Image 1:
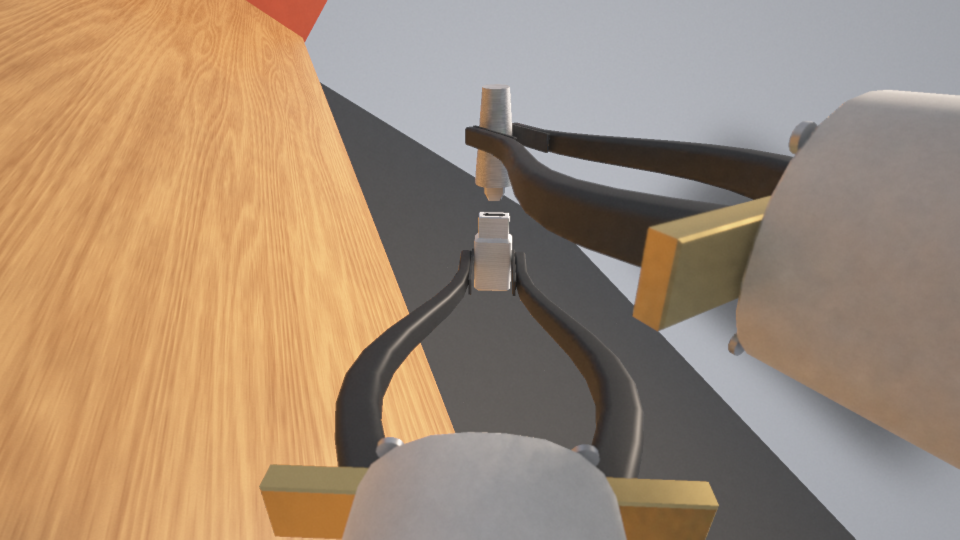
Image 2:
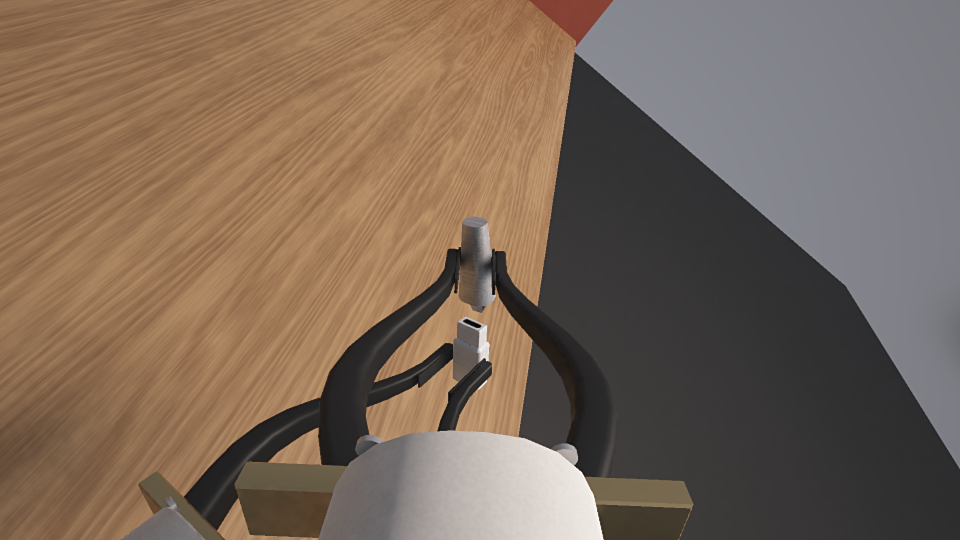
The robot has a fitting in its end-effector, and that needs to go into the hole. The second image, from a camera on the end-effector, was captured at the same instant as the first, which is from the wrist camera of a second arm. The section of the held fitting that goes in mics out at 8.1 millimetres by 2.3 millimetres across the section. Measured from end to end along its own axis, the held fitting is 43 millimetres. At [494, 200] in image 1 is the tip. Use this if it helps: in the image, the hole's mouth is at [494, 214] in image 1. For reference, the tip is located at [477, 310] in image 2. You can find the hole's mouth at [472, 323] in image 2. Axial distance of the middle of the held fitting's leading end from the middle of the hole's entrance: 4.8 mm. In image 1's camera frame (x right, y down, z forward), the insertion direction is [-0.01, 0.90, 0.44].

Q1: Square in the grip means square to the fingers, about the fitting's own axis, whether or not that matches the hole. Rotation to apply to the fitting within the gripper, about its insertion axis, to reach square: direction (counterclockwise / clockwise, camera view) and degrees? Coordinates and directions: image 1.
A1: counterclockwise, 29°
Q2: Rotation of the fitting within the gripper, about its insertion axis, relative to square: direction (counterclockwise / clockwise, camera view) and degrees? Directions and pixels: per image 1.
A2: clockwise, 29°
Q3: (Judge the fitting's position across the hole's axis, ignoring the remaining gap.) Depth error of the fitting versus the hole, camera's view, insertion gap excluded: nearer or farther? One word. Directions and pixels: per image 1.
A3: farther
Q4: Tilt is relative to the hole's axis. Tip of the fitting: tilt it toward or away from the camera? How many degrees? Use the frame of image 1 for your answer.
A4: Toward, 5°
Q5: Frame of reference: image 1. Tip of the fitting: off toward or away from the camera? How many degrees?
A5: Away, 5°
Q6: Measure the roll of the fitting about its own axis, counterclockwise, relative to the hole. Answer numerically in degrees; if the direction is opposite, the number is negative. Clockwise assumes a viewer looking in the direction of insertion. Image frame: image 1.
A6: 4
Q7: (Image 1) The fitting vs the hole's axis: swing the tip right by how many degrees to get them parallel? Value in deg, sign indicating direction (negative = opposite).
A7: -1
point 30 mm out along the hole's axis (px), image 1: [496, 136]
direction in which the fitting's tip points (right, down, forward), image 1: [0.01, 0.85, 0.52]
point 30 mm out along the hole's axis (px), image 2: [475, 261]
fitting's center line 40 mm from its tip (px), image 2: [475, 227]
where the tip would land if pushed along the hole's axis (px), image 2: [476, 319]
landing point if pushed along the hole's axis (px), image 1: [494, 211]
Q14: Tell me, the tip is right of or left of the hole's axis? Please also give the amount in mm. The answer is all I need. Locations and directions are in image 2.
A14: right, 2.0 mm
